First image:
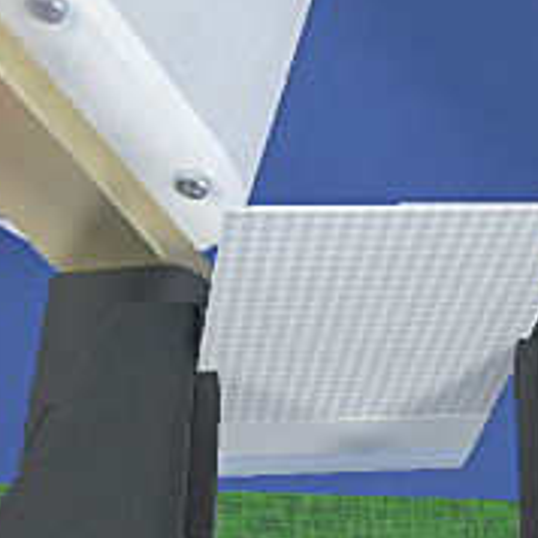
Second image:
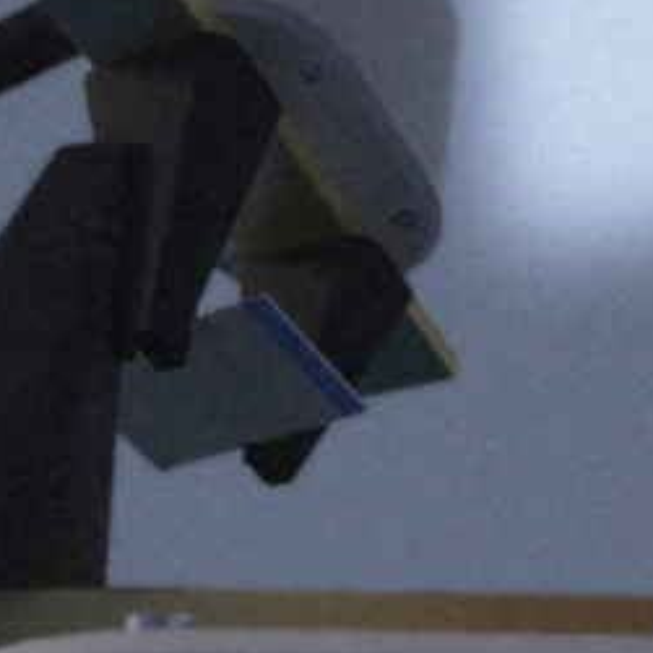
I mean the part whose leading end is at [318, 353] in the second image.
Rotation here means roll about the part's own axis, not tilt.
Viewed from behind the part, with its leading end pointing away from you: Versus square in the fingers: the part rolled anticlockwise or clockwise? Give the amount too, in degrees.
Anticlockwise, 7 degrees
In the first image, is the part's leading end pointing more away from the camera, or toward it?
Away
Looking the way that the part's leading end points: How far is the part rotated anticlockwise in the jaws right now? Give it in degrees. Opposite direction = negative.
7
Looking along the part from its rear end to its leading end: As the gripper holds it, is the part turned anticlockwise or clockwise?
Anticlockwise
